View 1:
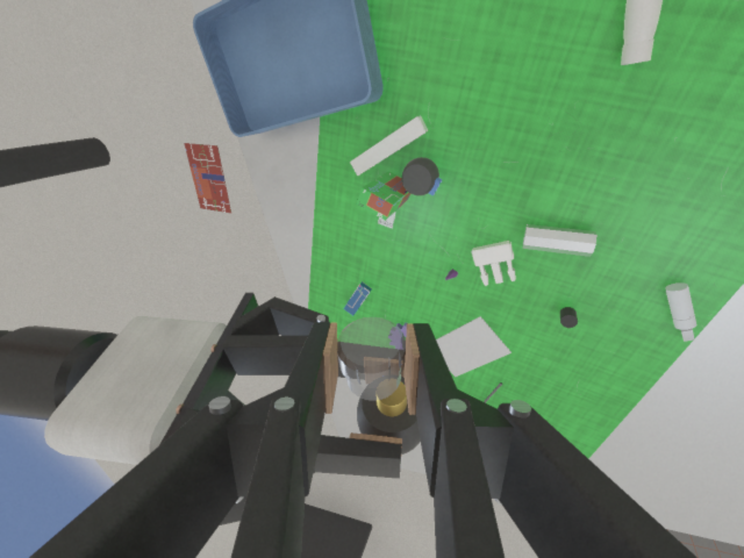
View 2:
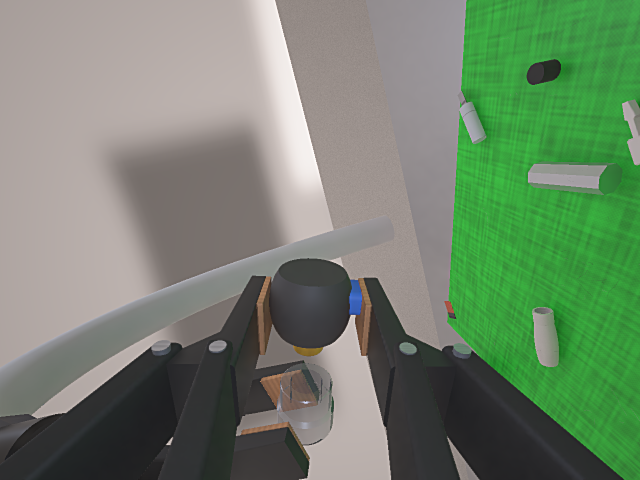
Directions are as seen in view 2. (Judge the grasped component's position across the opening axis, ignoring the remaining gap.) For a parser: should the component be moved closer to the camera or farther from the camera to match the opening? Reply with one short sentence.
It should be moved closer to the camera.

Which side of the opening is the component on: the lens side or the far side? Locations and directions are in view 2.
the far side

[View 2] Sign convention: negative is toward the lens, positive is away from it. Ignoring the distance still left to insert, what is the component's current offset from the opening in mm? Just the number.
7
